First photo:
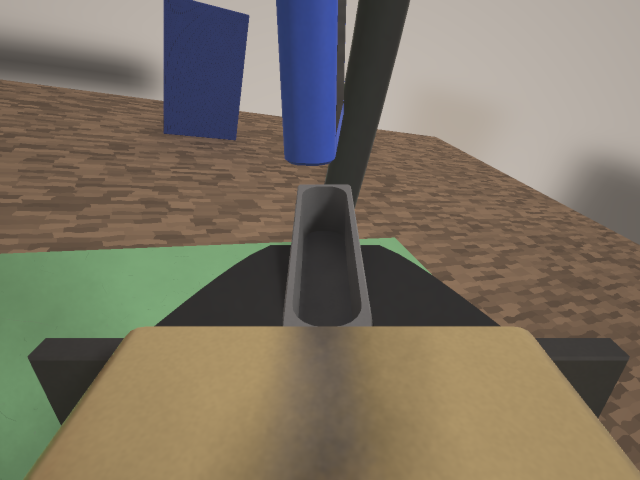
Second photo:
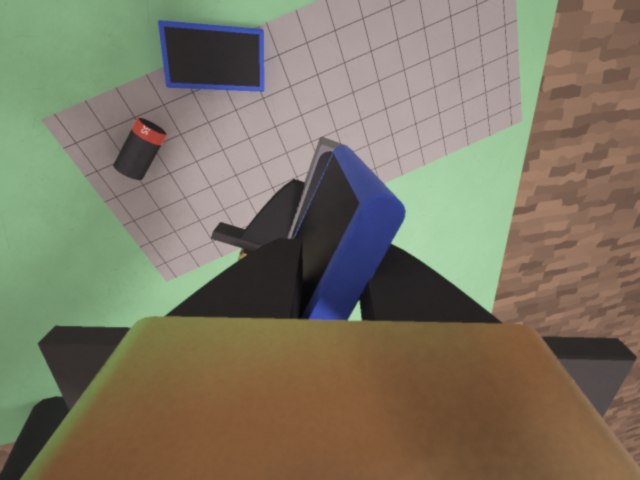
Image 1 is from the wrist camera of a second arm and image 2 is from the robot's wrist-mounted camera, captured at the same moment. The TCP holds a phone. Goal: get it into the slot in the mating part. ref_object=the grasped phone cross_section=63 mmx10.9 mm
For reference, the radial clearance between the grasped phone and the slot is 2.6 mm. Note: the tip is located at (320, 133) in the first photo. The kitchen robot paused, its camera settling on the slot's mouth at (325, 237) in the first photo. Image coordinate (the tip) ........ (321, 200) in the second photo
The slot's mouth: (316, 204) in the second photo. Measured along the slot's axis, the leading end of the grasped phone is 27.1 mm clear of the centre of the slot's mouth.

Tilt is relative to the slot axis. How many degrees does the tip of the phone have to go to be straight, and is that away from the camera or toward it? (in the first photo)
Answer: 5.8°, away from the camera
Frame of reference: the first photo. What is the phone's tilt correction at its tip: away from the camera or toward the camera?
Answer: The tip needs 5.8° away from the camera.
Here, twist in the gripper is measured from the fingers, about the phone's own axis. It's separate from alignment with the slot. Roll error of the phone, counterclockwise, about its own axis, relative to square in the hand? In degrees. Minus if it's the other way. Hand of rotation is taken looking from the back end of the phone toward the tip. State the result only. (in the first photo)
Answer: -24.0
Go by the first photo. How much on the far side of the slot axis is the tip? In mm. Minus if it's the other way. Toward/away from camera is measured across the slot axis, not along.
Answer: 12.5
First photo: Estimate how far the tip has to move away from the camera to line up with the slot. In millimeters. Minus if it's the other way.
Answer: -12.5
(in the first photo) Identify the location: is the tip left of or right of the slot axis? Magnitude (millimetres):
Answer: left, 1.5 mm
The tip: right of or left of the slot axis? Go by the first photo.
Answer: left
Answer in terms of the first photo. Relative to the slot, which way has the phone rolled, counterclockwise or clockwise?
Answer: clockwise
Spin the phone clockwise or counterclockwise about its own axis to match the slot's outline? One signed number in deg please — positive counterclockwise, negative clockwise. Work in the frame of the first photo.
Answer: 5.2
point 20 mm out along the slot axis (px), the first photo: (326, 175)
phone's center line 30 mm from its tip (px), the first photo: (320, 5)
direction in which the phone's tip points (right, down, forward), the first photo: [0.00, 0.88, 0.48]
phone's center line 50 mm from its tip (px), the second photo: (325, 232)
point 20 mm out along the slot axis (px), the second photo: (316, 216)
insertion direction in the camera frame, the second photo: [0.00, -0.45, 0.89]
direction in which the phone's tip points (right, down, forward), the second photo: [-0.03, -0.36, 0.93]
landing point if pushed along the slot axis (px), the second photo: (320, 185)
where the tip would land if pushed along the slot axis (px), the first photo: (320, 215)
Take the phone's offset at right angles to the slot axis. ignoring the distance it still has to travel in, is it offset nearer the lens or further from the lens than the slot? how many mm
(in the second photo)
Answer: nearer the lens, 12.3 mm
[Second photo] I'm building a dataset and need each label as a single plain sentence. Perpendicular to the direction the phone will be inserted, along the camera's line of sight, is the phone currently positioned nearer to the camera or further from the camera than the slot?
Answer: It is positioned nearer to the camera.
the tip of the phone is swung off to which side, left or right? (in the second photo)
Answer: left
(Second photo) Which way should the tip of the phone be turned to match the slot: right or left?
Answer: Right
